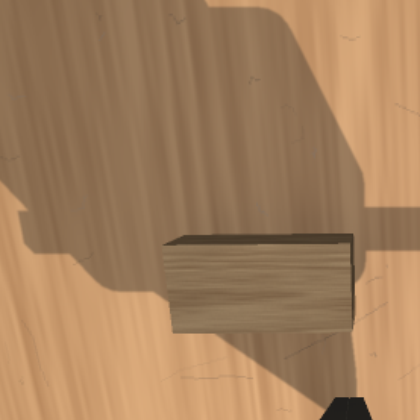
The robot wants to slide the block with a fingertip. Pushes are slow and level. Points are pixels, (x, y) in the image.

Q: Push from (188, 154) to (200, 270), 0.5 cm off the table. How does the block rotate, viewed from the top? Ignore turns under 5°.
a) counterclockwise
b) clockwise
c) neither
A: a
